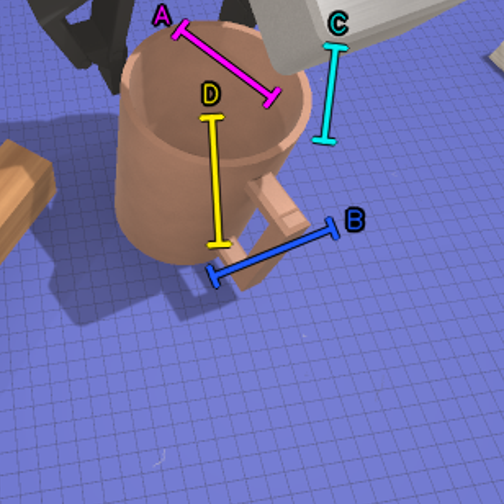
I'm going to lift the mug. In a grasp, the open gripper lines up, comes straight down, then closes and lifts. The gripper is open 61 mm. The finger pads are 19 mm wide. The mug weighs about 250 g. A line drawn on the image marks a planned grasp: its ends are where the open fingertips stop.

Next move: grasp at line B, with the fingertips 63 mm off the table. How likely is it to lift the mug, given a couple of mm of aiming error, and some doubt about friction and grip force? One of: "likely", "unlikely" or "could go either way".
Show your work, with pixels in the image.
Open fingertips: (213, 276) and (332, 228)
Way in: clear.
The fingers overlap it by 26 mm from their tips.
Width at the pads: 12 mm
Once gripped, the pads press on it head-on.
Weight: about 250 g
Center of mass: (198, 173), 56 mm horizontally from the middle of where it's gripped
The pads can hold that.
Answer: likely
